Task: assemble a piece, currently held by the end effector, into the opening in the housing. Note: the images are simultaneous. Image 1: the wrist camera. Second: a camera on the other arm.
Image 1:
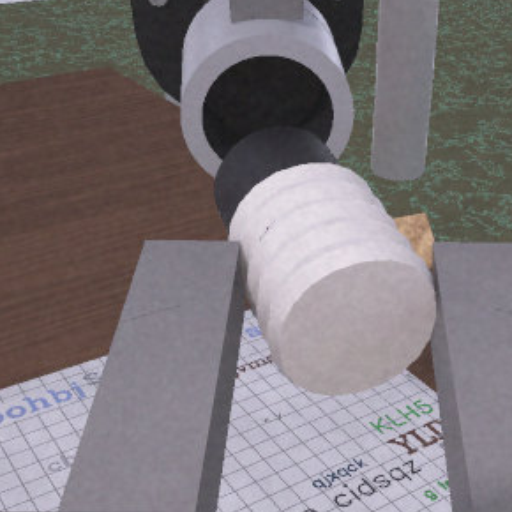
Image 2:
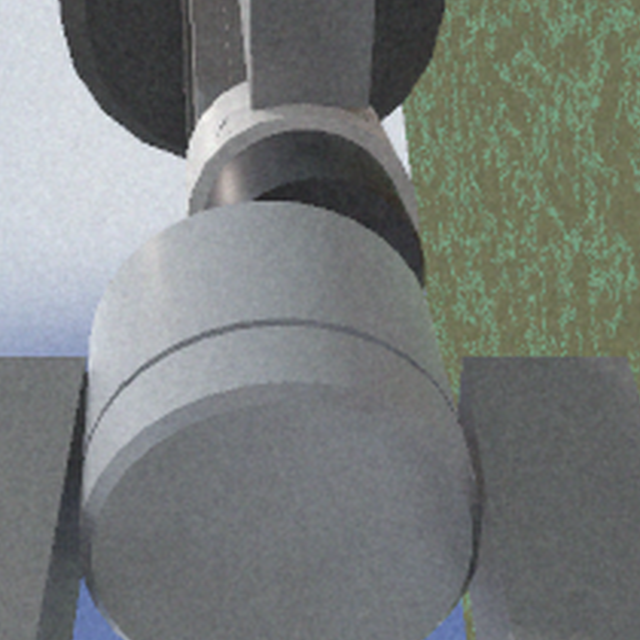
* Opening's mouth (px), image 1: (268, 118)
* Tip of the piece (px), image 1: (274, 181)
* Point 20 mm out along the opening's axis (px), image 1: (277, 183)
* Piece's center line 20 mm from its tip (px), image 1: (316, 254)
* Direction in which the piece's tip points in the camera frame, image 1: [-0.33, -0.57, 0.75]
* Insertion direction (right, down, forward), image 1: [-0.13, -0.59, 0.80]
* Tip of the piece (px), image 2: (316, 282)
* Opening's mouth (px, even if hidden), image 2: (262, 354)
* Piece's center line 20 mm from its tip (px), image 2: (298, 214)
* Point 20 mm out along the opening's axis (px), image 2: (249, 229)
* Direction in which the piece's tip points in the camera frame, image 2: [0.06, 0.43, -0.90]
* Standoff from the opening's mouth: 11 mm
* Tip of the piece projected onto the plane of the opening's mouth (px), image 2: (327, 352)
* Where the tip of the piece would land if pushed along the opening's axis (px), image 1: (269, 148)
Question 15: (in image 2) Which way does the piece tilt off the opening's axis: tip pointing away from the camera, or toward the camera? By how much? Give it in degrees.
Toward, 12 deg
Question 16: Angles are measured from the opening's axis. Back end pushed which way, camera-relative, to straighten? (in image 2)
Toward the camera.
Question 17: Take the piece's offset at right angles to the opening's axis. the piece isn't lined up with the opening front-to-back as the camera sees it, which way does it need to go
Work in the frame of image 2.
forward, toward the camera
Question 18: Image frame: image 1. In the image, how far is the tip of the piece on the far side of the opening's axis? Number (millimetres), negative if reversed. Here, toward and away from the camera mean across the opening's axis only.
5
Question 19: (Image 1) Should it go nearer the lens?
Yes
